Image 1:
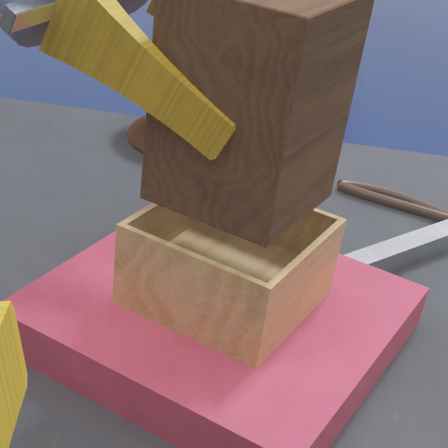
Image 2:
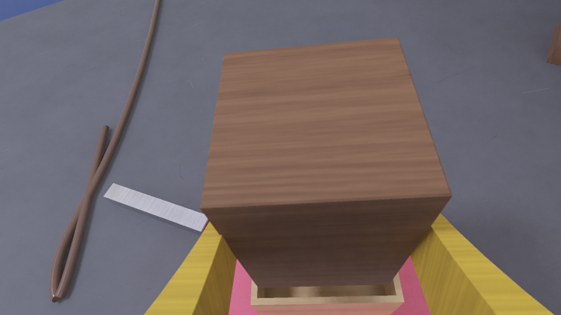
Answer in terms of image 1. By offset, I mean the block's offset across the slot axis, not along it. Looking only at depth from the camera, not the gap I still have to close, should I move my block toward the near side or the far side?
Toward the near side.
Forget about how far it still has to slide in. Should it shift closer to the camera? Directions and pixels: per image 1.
Yes
